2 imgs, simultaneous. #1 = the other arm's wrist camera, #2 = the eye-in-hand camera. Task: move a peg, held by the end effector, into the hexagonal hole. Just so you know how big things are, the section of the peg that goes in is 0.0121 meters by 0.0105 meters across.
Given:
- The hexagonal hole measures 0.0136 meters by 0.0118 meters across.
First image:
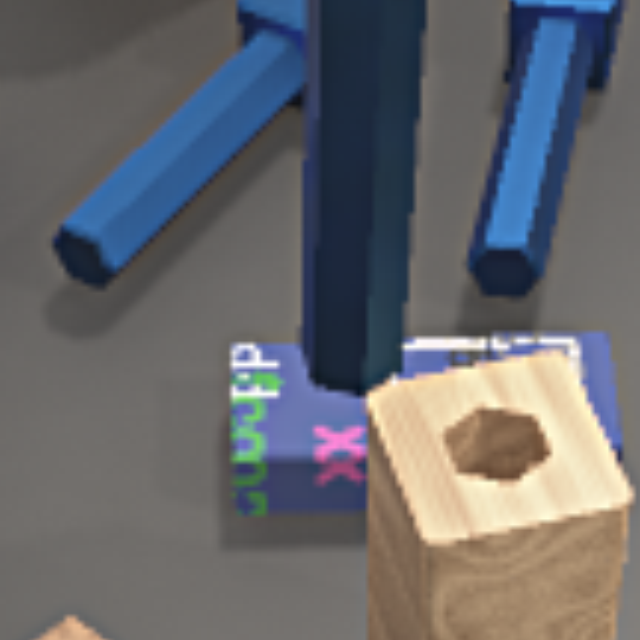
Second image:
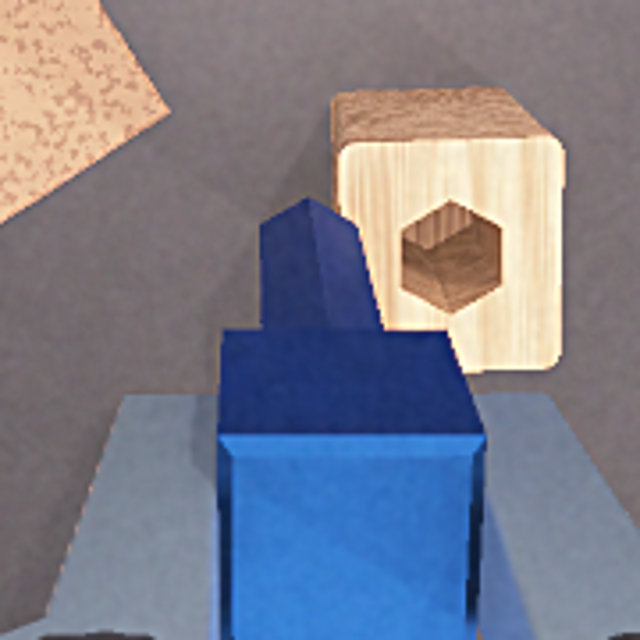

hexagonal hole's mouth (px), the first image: (496, 444)
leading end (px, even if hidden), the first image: (351, 364)
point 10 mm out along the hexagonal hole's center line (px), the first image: (499, 379)
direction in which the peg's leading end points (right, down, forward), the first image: [-0.02, 0.53, 0.85]
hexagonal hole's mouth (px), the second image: (451, 258)
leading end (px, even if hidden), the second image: (307, 250)
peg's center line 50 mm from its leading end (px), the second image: (328, 403)
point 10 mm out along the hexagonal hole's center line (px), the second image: (459, 276)
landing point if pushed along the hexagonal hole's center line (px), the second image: (307, 228)
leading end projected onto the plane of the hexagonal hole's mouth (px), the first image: (352, 448)

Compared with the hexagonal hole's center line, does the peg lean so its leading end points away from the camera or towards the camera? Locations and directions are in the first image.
away

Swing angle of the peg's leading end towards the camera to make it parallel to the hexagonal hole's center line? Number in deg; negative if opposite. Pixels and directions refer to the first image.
2

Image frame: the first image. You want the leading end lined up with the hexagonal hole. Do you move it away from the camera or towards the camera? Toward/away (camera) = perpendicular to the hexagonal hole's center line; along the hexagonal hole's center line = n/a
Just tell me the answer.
away

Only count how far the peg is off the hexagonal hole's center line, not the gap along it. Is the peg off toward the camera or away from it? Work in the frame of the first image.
toward

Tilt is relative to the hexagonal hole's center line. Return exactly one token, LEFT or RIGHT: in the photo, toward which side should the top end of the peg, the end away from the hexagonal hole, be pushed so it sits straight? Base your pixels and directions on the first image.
LEFT
